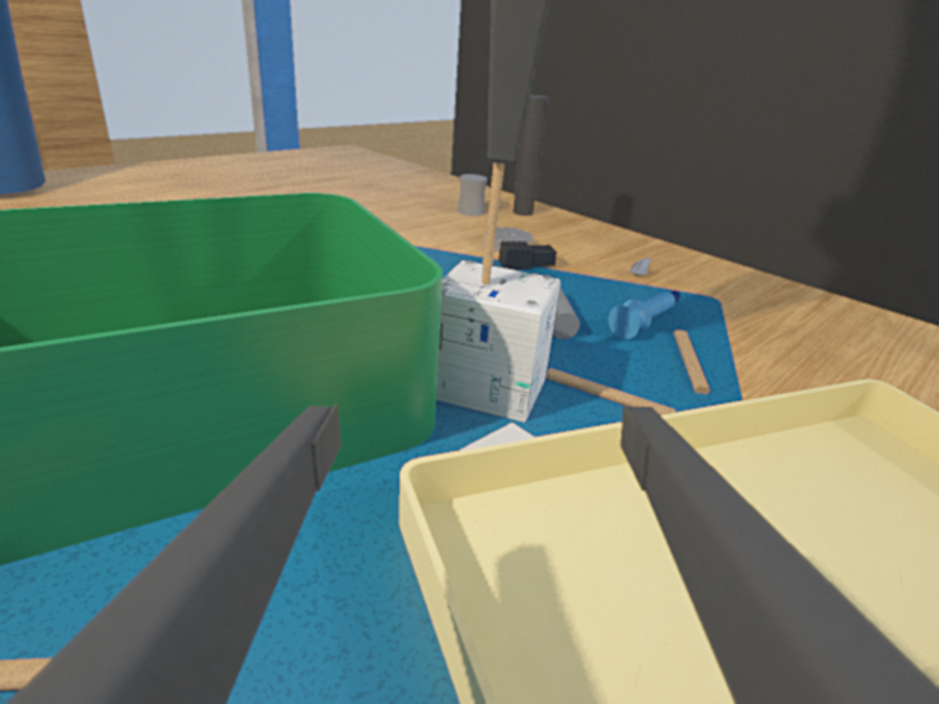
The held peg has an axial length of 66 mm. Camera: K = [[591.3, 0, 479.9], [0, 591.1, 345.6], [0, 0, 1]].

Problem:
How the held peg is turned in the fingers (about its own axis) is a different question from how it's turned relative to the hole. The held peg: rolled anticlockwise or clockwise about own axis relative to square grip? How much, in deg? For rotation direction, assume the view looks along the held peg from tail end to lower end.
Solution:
Hard to tell from this view: somewhere between 5° clockwise and 36° anticlockwise. A closer look or another angle would help.
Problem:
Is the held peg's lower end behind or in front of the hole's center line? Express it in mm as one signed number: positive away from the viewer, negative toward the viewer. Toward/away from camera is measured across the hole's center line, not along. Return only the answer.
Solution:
-4.2
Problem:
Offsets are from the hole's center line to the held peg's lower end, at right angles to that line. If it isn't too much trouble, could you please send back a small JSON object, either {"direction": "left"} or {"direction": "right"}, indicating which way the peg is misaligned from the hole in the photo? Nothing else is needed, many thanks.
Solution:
{"direction": "left"}
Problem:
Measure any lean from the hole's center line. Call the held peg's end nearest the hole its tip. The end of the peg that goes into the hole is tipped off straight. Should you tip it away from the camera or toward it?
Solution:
away
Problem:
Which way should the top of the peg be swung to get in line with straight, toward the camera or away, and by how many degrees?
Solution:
Toward the camera, 7°
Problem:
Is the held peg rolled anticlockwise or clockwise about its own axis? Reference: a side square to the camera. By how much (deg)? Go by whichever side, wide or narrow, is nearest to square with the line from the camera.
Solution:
Can't tell exactly from this view: somewhere between 16° clockwise and 26° anticlockwise. I'd look again from closer, or from another side.
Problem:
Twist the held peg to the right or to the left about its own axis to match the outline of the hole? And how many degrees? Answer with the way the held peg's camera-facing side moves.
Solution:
Can't tell exactly from this view: somewhere between 48° left and 7° left. I'd look again from closer, or from another side.
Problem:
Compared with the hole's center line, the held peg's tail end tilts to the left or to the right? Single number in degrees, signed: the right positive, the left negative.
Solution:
1
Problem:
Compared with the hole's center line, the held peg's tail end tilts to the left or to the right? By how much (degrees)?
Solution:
Right, 1°
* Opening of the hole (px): [501, 281]
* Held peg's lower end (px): [485, 282]
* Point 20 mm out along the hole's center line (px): [506, 240]
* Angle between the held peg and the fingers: 7°
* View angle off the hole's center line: 68°
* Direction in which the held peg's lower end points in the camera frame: [-0.11, 0.92, 0.37]
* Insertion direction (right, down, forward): [-0.08, 0.88, 0.48]
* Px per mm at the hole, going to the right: 2.1
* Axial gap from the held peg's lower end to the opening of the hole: 0.6 mm
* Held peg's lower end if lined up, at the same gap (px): [501, 280]
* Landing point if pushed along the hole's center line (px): [485, 283]
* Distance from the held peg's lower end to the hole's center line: 8.6 mm
